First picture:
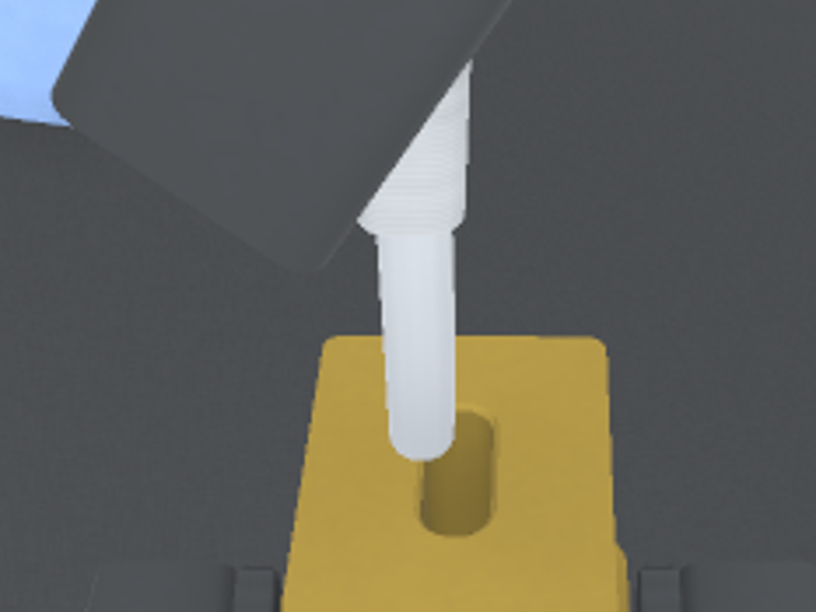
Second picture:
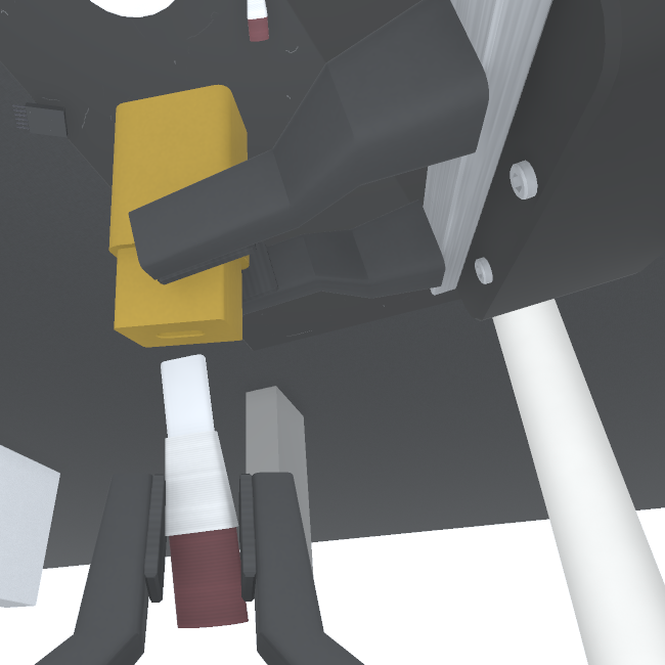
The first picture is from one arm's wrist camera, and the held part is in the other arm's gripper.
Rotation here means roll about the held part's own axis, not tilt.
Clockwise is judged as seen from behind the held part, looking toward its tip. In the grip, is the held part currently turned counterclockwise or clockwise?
Counterclockwise
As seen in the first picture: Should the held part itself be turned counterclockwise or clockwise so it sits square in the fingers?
Clockwise
